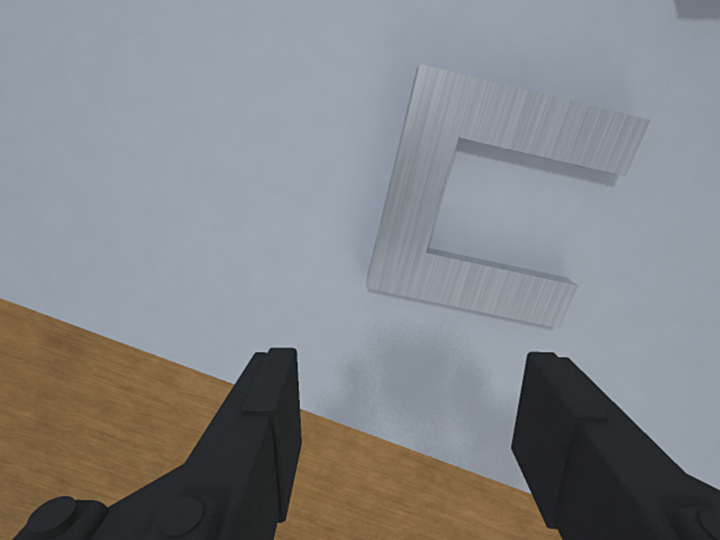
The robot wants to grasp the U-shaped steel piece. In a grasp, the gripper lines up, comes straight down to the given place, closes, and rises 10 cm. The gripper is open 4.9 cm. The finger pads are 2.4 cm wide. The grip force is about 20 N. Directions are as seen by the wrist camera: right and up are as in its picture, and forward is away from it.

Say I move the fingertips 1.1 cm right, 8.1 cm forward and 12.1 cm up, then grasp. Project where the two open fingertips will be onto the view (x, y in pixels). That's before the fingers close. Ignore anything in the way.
[354, 58] and [467, 59]

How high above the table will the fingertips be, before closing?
0.1 cm

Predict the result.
A finger hits the U-shaped steel piece on the way in.

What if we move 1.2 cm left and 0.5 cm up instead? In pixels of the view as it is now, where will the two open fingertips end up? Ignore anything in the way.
[246, 375] and [463, 379]

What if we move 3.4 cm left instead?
[151, 398] and [368, 402]
